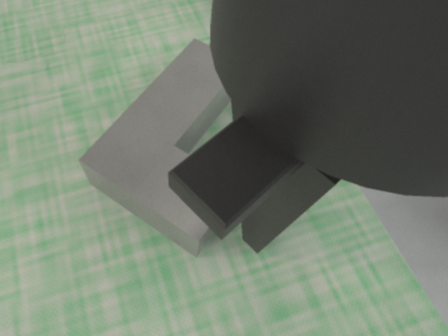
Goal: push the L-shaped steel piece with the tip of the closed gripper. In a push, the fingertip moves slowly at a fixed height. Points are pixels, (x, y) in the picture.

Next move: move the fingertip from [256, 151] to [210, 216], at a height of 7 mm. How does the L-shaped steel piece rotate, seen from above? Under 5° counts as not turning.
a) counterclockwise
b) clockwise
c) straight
b
